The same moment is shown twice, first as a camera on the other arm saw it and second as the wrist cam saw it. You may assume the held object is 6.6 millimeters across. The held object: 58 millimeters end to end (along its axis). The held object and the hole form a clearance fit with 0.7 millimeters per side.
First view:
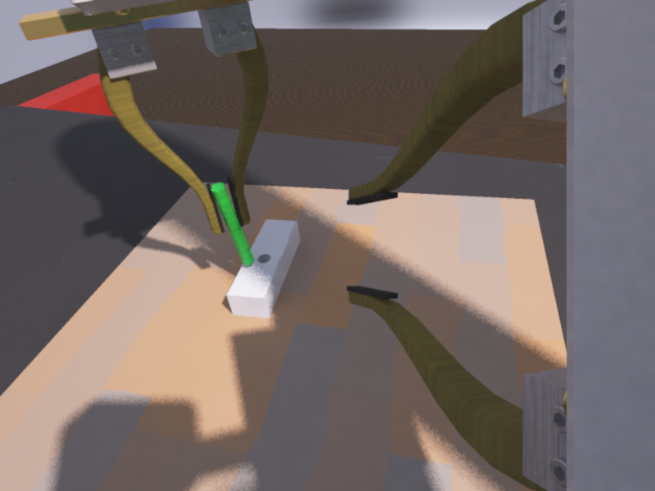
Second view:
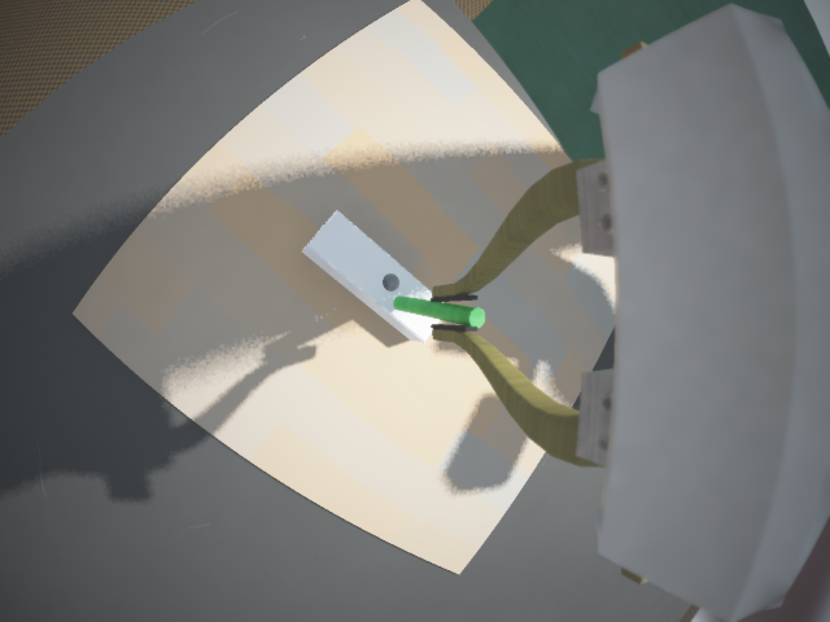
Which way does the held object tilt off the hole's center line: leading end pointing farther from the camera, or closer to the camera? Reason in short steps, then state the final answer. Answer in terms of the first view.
Leading end at [250, 265]
50 mm back along its center line: [222, 199]
If it were straight, that would be at [230, 190]
The difference has a component of 6.1 px closer to the camera
At about 1.02 px/mm, that's 6.1 / 1.02 = 6.0 mm
Its back end leans asin(6.0 / 50) = 7° that way, so its leading end points farther from the camera
=> Farther
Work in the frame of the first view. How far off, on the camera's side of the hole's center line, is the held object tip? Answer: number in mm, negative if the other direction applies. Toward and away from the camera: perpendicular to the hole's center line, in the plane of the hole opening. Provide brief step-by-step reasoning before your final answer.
The first view: leading end at [250, 265], hole at [264, 258]
The second view: leading end at [395, 302], hole at [391, 282]
Let g be the gap along the axis, d the offset away from the first view's camera, and s the offset to the right in the first view
s ≈ -8.5 mm
In the first view it looks -1.9 mm out along the axis: 0.78 g + 0.63 d + 0.01 s = -1.9
In the second view it looks 0.3 mm out along the axis: 0.36 g - 0.87 d + 0.35 s = 0.3
Solving: g = 0.5 mm, d = -3.5 mm
=> 3.5
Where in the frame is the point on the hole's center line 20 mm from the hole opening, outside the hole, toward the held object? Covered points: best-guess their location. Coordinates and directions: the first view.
[257, 231]
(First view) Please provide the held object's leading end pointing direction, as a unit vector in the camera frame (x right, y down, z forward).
[0.14, 0.68, 0.72]
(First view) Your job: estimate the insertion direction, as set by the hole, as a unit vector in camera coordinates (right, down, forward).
[0.09, 0.78, 0.62]
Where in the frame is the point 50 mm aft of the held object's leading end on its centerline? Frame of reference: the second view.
[463, 315]
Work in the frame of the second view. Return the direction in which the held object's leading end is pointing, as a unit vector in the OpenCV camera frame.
[-0.50, -0.11, 0.86]
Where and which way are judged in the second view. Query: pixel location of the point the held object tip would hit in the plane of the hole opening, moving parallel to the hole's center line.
[395, 302]
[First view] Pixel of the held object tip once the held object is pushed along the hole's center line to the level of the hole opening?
[250, 265]
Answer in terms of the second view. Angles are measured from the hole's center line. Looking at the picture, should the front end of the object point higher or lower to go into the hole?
lower
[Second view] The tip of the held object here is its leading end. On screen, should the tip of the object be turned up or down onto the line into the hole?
down
